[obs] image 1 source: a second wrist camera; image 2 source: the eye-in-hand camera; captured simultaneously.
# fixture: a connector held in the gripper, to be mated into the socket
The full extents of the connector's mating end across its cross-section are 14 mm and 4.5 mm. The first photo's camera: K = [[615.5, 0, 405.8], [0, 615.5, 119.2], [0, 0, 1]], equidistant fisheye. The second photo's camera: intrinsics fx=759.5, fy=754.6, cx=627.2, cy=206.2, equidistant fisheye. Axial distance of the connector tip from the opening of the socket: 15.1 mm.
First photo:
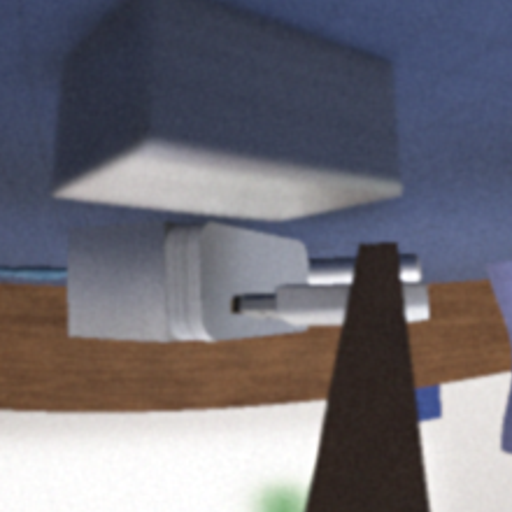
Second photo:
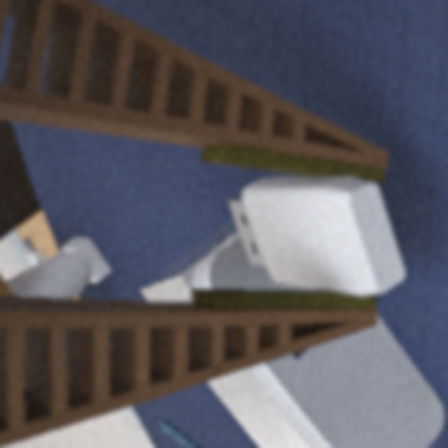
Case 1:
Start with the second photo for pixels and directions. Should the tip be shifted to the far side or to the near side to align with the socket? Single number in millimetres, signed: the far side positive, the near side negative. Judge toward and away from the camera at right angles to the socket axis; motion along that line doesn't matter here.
9.9
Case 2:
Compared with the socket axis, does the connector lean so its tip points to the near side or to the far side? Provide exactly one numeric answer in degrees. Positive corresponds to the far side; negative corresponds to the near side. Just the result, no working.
-4
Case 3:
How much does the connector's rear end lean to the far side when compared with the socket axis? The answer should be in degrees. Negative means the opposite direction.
4
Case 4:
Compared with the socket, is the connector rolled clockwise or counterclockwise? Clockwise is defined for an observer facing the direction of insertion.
clockwise
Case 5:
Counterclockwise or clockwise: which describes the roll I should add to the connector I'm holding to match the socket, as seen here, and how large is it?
Counterclockwise, 9°.
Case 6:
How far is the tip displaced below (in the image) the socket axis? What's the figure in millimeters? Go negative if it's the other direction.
-22.1
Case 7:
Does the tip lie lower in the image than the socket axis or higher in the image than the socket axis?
higher
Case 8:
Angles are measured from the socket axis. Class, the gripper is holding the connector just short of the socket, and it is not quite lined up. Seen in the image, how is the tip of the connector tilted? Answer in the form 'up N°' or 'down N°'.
up 12°
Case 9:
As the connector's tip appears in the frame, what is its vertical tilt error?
Tip tilted up
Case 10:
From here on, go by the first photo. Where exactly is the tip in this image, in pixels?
x=248, y=306
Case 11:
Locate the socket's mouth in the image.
x=243, y=303
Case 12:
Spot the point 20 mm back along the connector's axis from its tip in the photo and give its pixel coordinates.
x=330, y=305
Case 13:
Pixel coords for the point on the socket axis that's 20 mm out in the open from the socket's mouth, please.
x=307, y=302
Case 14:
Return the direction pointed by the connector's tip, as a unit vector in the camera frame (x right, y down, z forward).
[-1.00, 0.06, 0.02]
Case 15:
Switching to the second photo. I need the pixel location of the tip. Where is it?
x=247, y=228
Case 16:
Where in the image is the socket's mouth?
x=285, y=326
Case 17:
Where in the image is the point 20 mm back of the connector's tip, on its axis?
x=300, y=232
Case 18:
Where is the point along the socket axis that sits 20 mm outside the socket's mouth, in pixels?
x=326, y=320
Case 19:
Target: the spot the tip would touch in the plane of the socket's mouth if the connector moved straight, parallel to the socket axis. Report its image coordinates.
x=222, y=239
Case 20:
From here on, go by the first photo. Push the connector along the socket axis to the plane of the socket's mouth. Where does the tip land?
x=196, y=306
